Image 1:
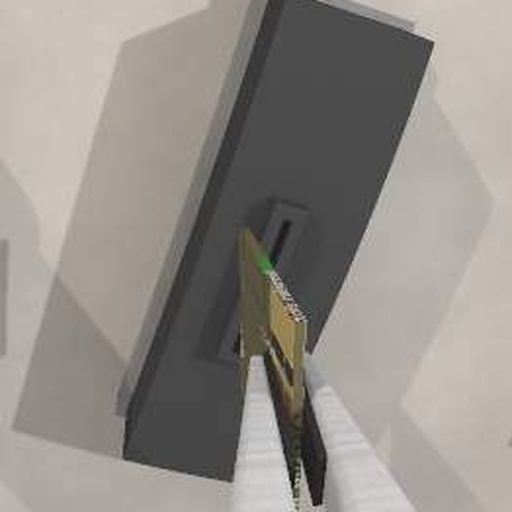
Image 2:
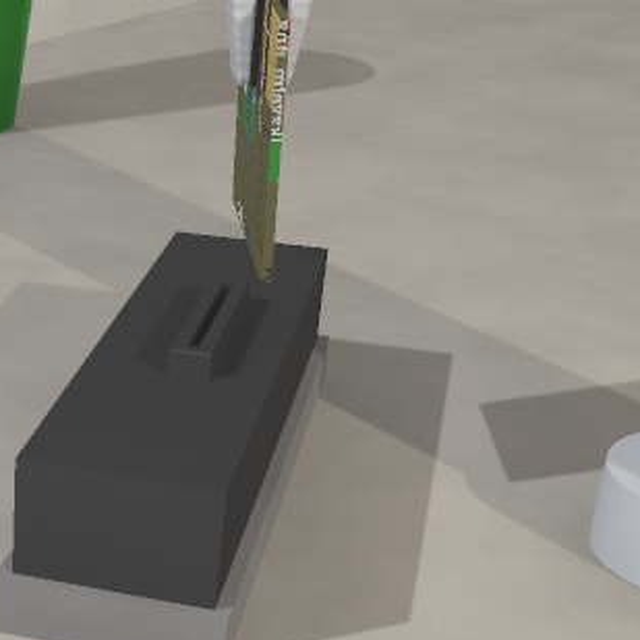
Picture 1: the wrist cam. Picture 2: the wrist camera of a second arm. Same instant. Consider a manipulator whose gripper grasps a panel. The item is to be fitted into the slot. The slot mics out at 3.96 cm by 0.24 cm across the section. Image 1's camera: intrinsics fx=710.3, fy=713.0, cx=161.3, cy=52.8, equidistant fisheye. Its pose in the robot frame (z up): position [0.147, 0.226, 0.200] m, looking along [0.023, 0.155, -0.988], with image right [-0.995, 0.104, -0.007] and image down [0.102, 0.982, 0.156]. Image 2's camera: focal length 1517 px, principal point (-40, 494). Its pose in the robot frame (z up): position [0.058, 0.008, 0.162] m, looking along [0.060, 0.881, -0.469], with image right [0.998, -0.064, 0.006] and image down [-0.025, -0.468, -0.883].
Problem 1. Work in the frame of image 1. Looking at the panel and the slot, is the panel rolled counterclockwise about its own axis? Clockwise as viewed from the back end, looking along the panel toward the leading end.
Yes
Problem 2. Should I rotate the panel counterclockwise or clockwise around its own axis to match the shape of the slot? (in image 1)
Clockwise
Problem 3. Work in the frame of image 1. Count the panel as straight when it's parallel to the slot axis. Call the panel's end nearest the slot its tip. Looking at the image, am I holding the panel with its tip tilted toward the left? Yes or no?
Yes
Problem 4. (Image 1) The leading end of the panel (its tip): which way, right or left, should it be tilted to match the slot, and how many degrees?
Right, 5°
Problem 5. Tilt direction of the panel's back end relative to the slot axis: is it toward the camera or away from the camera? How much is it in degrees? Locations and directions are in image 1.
Toward, 7°
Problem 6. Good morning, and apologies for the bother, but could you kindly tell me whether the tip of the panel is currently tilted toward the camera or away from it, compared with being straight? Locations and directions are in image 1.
Away
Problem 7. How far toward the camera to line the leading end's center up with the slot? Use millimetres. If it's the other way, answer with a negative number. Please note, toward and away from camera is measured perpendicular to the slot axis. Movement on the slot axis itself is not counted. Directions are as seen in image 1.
-5.9
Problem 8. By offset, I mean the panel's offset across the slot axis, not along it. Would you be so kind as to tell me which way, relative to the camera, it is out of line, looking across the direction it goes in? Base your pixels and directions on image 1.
Toward the camera
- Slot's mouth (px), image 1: (261, 290)
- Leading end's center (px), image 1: (244, 311)
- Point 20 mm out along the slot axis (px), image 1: (271, 331)
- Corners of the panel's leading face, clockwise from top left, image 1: (238, 227), (248, 227), (249, 387), (240, 387)
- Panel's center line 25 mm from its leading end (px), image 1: (265, 359)
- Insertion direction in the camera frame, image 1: [0.01, -0.16, 0.99]
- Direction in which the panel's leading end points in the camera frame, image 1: [-0.05, -0.03, 1.00]
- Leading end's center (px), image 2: (250, 239)
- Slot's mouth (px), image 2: (211, 313)
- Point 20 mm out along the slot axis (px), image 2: (219, 223)
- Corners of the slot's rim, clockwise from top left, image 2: (223, 282), (233, 284), (198, 346), (187, 345)
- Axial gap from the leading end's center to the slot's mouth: 18.2 mm
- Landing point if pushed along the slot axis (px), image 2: (242, 321)
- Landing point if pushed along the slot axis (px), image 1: (237, 274)
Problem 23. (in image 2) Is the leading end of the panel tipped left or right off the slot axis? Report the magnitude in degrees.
Right, 2°
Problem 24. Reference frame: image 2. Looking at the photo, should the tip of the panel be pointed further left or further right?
It should be pointed further left.
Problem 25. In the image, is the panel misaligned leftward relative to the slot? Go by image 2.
No
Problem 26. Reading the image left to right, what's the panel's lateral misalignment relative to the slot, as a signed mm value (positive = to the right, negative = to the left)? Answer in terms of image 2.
+6.7 mm
